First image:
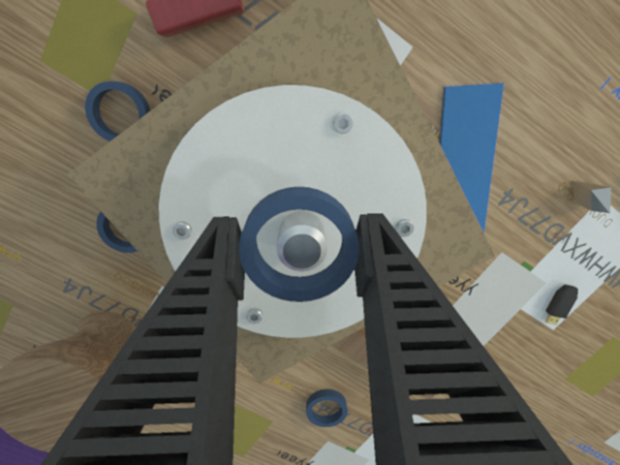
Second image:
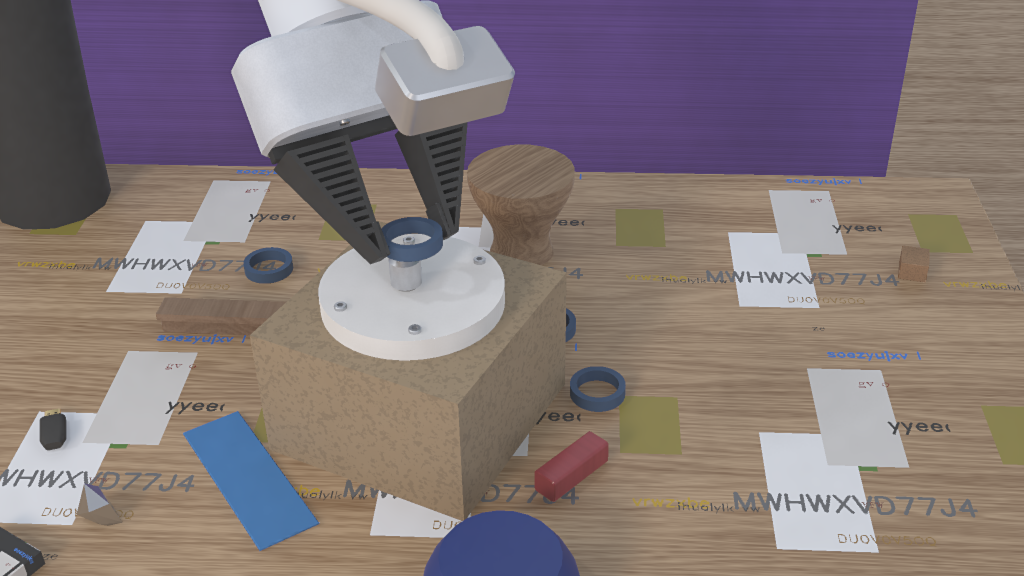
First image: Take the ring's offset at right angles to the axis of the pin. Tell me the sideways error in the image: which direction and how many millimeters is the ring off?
Left, 1 mm
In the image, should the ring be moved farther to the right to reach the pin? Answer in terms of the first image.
Yes
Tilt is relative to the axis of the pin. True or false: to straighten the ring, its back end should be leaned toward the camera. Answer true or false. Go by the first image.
true
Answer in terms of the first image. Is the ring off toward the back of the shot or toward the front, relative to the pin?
Toward the front
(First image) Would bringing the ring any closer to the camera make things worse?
Yes
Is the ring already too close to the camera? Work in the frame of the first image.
Yes
